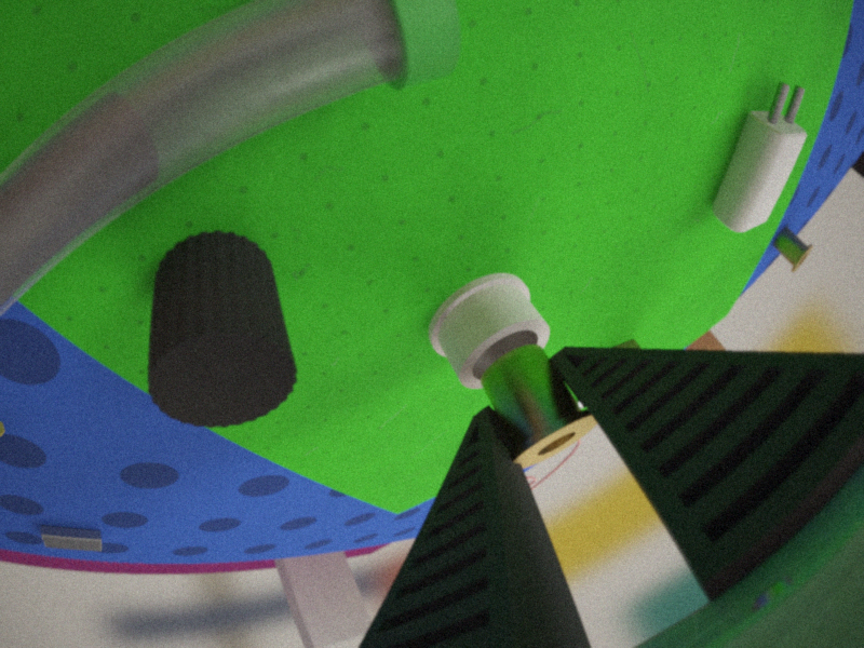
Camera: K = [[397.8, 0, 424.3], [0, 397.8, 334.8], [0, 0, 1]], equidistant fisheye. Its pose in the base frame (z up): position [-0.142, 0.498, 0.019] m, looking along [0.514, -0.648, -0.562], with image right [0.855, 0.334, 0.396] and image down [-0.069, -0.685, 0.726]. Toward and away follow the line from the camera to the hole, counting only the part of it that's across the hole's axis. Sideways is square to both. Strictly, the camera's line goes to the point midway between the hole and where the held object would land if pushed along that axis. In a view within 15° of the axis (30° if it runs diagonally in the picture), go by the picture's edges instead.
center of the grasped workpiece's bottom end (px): (512, 367)
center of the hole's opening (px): (506, 356)
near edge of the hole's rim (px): (496, 341)
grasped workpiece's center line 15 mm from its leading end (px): (538, 411)
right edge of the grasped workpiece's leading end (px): (542, 348)
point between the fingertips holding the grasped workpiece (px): (527, 393)
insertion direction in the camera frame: [-0.40, -0.73, 0.56]
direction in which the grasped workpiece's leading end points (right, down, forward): [-0.36, -0.75, 0.55]
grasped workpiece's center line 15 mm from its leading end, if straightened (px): (540, 410)
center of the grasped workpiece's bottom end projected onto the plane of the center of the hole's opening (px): (507, 359)
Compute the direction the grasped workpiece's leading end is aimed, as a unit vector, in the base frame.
[0.02, 0.03, -1.00]
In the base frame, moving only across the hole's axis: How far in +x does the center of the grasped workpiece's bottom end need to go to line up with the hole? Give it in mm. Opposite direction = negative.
-1.4
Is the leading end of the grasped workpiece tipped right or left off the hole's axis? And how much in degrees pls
2 deg right
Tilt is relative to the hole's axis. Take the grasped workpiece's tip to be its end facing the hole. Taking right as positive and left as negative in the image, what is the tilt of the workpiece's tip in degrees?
2°
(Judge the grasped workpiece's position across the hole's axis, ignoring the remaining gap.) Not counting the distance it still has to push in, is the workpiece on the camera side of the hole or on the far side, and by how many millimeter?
On the far side, 2.1 mm.
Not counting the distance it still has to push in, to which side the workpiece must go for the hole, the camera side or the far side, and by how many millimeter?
To the camera side, 2.1 mm.
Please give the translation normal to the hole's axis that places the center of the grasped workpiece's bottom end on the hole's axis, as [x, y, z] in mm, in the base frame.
[-1.4, 1.5, 0.0]
